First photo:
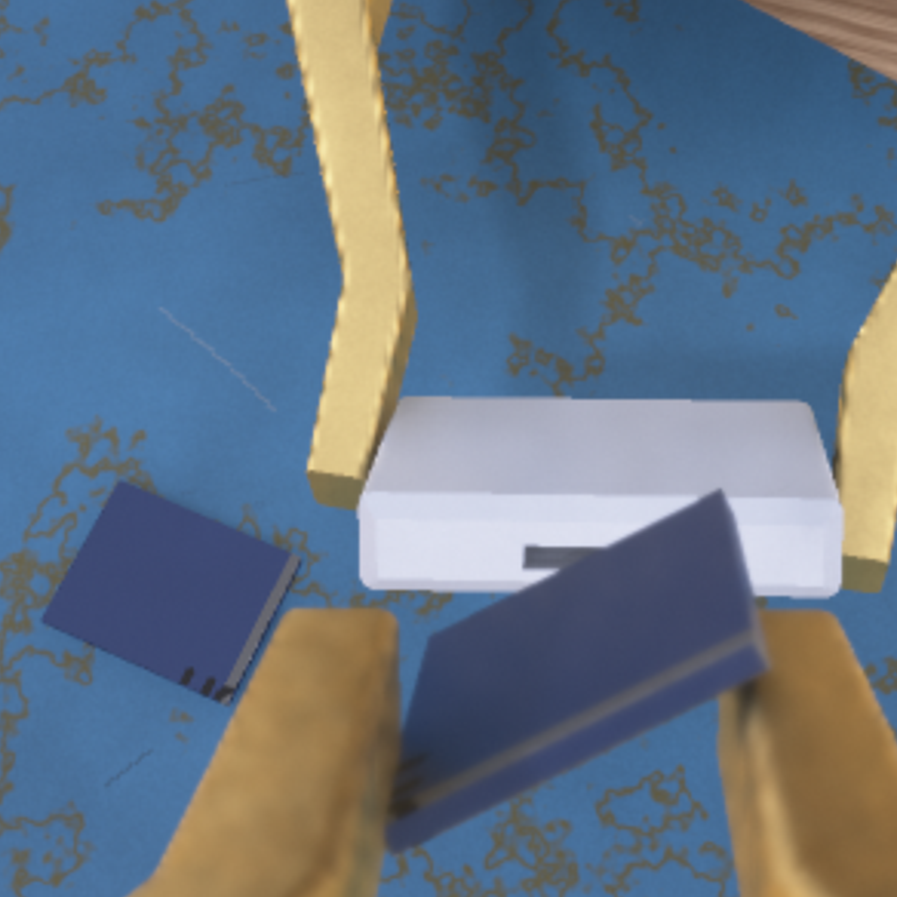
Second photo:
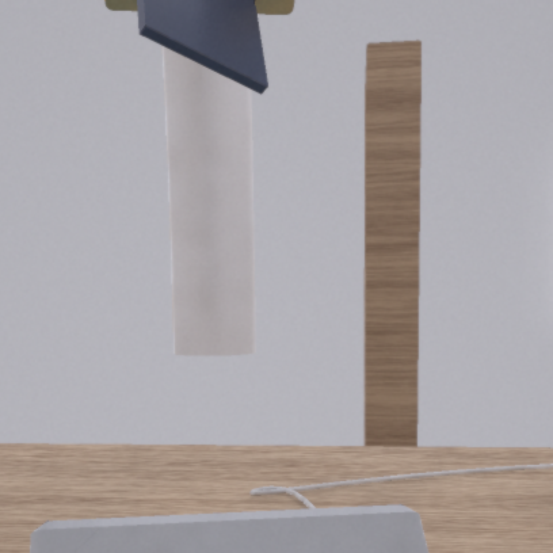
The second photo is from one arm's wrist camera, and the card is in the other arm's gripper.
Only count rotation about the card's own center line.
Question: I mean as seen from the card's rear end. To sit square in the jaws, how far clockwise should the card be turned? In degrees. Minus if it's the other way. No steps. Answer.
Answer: 28
